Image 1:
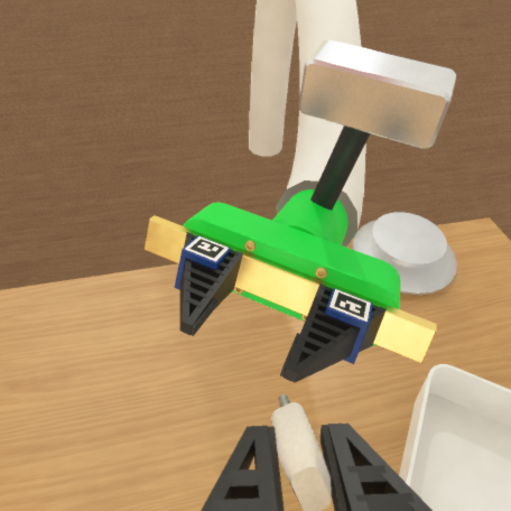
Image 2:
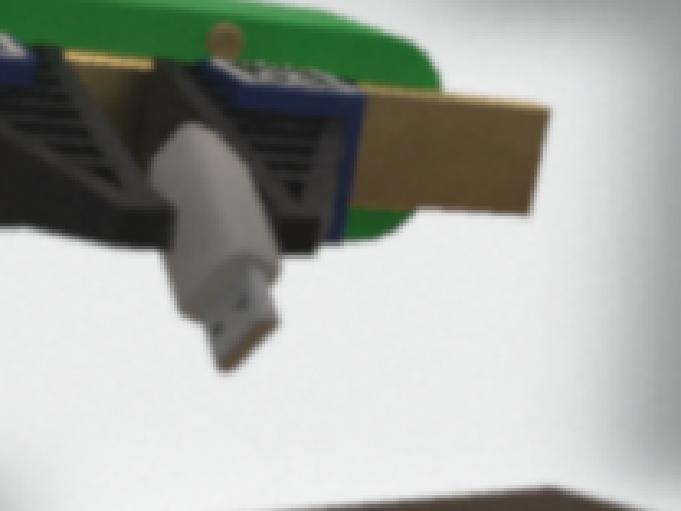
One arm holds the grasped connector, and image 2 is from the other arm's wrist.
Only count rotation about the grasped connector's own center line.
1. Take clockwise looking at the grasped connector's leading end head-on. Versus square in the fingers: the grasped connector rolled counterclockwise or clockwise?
clockwise
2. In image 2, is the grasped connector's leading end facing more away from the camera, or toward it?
toward
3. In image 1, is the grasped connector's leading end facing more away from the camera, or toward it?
away
